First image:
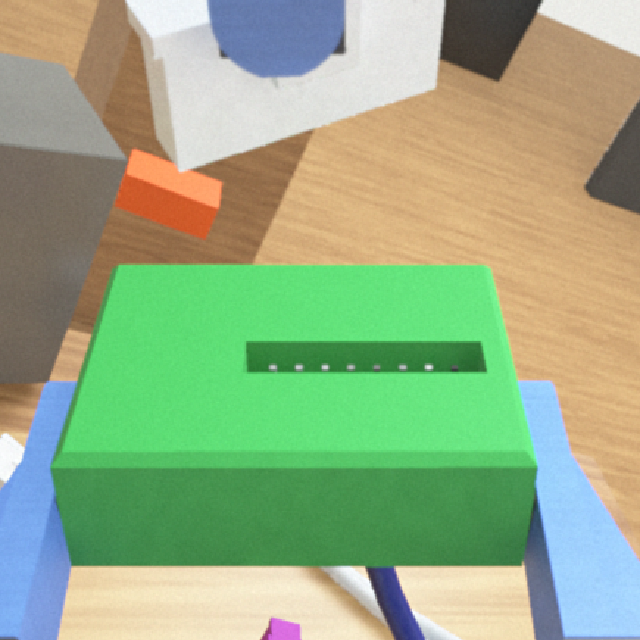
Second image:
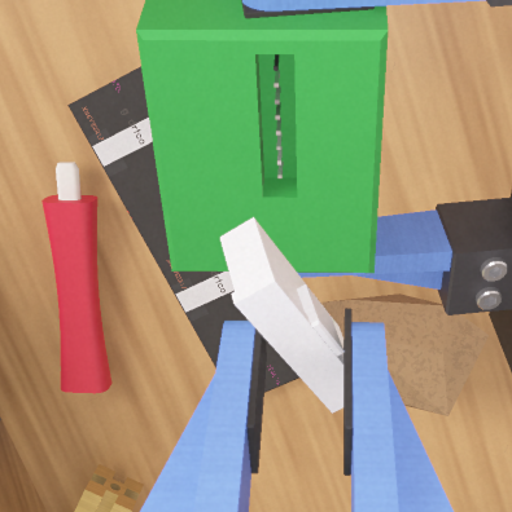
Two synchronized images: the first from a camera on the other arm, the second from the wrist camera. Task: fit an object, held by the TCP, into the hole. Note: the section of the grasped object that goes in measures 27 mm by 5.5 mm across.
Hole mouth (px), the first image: (364,357)
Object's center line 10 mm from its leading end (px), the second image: (298,329)
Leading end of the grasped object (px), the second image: (282,283)
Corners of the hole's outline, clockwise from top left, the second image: (255,54), (294,54), (297,197), (262,197)
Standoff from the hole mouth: 30.3 mm
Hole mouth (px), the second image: (277,130)
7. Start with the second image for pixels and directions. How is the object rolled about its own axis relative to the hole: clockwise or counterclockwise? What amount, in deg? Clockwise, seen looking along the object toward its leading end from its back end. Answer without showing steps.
Counterclockwise, 27°
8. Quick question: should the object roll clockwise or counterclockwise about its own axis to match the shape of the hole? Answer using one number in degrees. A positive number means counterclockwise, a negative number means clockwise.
-27
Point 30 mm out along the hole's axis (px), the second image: (267,246)
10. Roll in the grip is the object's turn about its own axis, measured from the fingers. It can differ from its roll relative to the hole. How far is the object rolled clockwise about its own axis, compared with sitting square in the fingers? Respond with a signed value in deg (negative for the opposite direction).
-27
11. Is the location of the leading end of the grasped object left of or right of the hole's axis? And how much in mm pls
Right, 2.6 mm
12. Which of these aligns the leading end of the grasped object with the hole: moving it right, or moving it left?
Left
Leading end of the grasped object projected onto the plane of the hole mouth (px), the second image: (290,164)
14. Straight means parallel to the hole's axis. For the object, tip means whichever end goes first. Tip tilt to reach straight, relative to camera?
2° toward the camera.
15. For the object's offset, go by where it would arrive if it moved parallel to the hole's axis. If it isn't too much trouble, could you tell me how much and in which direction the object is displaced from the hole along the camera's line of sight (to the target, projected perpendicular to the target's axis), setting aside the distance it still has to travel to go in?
6.6 mm away from the camera
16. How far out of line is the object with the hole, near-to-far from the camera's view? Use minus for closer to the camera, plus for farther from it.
+6.6 mm
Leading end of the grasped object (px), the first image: (299,114)
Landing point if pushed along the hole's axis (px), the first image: (304,367)
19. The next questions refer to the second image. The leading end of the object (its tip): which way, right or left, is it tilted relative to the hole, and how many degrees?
Left, 15°
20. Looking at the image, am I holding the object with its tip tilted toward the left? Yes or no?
Yes
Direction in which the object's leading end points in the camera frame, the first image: [0.00, 0.62, 0.79]
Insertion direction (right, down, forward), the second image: [0.03, -0.71, 0.71]
